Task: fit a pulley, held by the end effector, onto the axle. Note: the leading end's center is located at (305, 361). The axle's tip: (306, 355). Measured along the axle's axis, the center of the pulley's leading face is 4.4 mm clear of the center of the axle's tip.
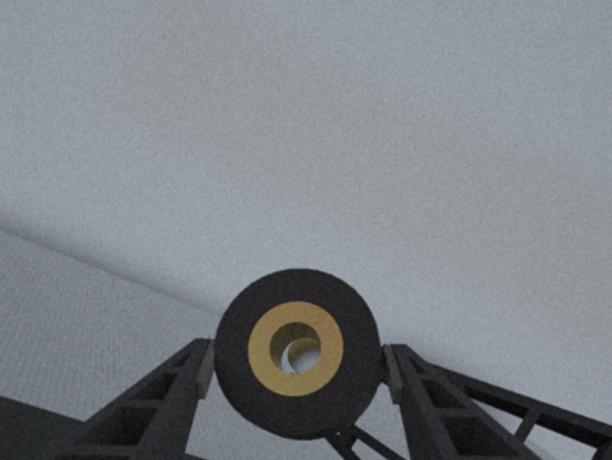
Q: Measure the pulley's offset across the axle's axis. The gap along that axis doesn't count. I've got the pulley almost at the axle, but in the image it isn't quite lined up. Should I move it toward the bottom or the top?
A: top

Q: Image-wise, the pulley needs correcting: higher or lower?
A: Higher

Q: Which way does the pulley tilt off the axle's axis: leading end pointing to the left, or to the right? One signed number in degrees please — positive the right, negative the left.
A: +1
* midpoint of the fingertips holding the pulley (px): (300, 349)
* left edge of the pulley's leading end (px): (230, 363)
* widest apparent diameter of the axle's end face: 38 px
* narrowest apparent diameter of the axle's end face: 37 px
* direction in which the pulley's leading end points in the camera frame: [0.16, 0.34, 0.93]
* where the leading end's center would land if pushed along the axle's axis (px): (307, 364)
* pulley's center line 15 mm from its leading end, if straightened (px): (296, 349)
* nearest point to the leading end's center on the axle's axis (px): (303, 351)
